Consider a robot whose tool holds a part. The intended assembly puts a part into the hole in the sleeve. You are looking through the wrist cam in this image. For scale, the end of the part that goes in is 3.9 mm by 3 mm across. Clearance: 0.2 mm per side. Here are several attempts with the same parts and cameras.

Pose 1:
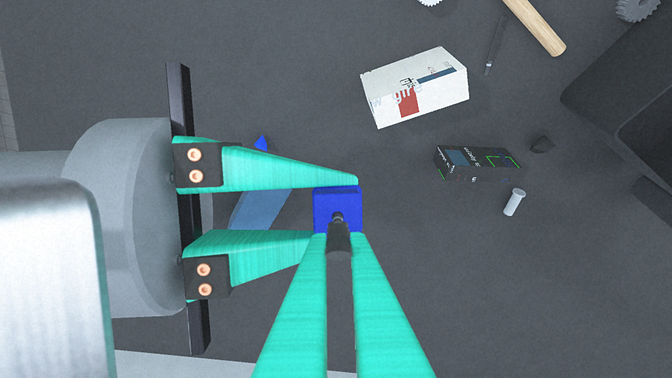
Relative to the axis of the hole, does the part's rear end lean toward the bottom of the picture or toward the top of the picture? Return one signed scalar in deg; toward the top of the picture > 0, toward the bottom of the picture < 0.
0

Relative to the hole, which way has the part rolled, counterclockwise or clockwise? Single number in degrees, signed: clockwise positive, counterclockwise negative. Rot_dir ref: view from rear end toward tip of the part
0

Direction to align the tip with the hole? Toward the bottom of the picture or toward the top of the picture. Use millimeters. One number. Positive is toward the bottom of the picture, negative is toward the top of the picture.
0

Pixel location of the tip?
[337, 217]

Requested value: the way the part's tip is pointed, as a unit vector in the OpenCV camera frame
[0.00, -0.13, 0.99]

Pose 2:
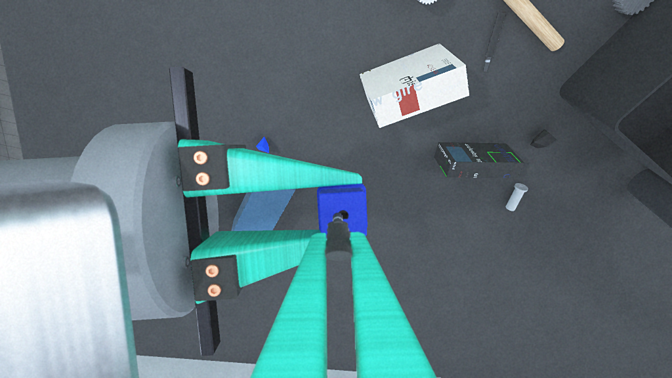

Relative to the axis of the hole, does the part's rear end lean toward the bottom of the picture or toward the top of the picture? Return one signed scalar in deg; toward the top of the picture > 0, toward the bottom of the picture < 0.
0

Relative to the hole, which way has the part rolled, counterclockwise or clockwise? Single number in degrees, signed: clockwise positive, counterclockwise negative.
2

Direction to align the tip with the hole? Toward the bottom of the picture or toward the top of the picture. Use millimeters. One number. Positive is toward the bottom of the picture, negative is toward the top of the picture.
0

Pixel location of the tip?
[337, 217]

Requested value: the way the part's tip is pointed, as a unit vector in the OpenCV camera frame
[0.00, -0.13, 0.99]

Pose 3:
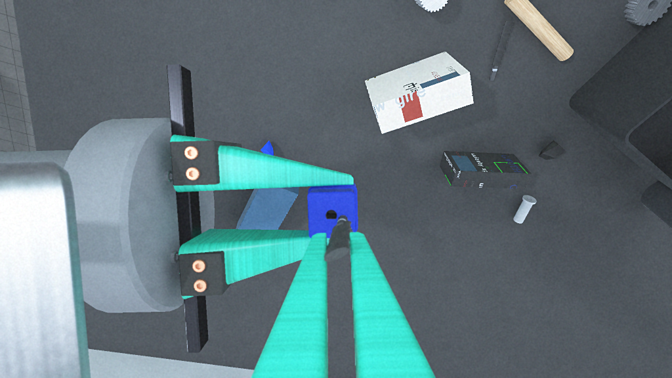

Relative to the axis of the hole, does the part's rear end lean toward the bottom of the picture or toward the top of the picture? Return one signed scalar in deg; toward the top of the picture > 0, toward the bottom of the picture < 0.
0

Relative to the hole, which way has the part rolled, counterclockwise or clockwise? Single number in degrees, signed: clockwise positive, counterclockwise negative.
-24

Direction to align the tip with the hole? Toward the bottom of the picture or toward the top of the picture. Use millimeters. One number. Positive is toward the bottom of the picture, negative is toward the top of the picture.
-1

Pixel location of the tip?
[343, 219]

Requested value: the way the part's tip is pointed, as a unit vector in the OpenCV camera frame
[0.06, -0.10, 0.99]

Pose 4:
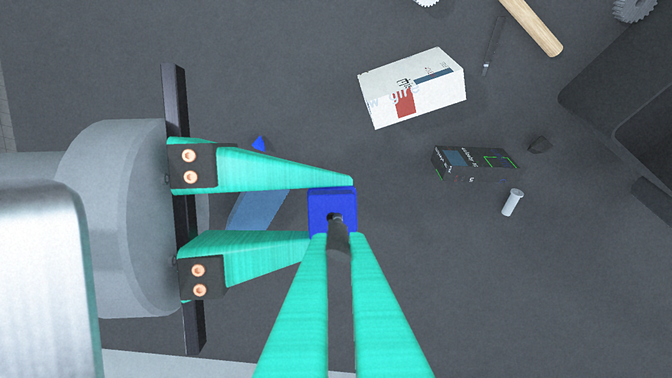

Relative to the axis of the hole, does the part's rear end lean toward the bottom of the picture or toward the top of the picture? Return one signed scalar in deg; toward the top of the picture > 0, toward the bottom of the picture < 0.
0

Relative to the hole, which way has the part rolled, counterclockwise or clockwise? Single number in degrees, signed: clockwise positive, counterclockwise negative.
23

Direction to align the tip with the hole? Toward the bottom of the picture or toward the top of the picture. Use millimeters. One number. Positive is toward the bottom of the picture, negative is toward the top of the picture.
0

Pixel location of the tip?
[337, 217]

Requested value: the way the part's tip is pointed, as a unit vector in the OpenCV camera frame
[0.00, -0.13, 0.99]

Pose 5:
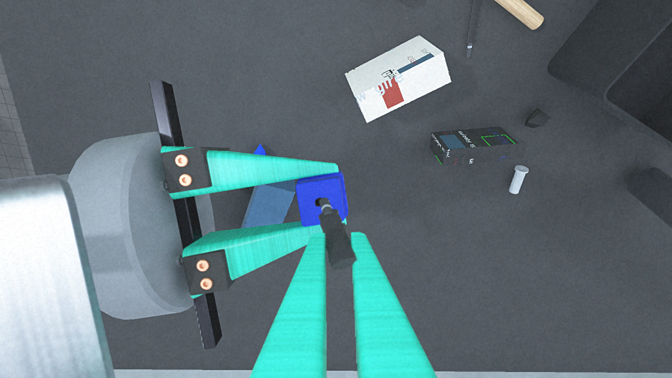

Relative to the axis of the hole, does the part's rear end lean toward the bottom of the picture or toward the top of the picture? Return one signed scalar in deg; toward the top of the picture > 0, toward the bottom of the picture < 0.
-11

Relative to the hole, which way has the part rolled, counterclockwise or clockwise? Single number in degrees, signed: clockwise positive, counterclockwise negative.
-10

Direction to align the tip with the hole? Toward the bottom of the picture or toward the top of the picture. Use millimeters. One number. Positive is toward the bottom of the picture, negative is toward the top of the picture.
2

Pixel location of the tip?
[324, 201]

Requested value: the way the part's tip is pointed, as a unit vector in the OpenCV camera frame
[-0.14, -0.30, 0.94]

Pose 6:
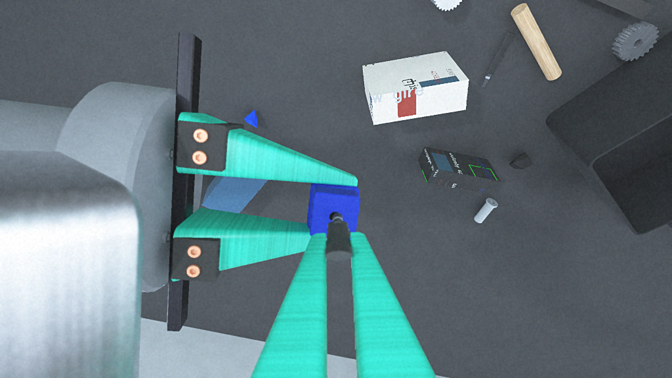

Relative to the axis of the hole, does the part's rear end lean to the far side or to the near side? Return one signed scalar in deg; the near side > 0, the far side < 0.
4

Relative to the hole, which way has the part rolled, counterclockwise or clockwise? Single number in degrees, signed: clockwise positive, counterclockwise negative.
-9

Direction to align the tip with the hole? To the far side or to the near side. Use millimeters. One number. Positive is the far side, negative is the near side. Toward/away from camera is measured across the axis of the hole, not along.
0

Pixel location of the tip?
[337, 217]

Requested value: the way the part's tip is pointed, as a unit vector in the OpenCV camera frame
[0.00, -0.13, 0.99]
